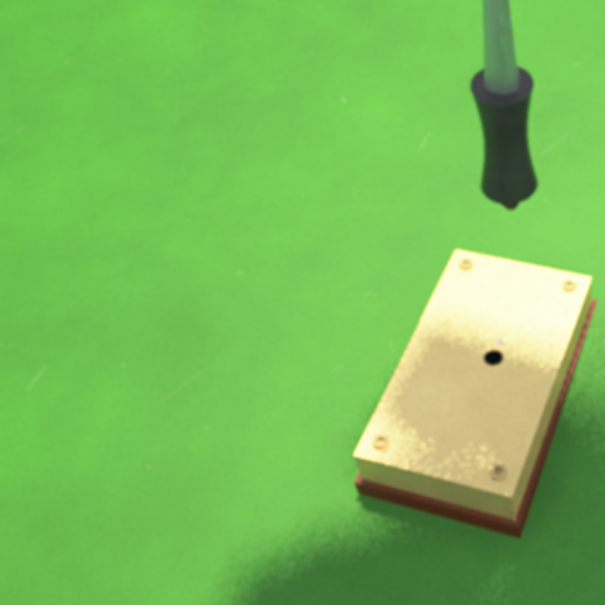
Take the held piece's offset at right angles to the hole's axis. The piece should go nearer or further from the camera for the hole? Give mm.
Further, 3 mm.
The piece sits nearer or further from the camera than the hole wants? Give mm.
Nearer, 3 mm.
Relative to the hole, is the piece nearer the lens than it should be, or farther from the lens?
Nearer
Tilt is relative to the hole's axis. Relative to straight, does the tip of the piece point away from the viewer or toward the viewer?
away
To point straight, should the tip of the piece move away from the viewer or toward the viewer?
toward
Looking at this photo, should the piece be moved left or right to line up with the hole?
It should be moved left.
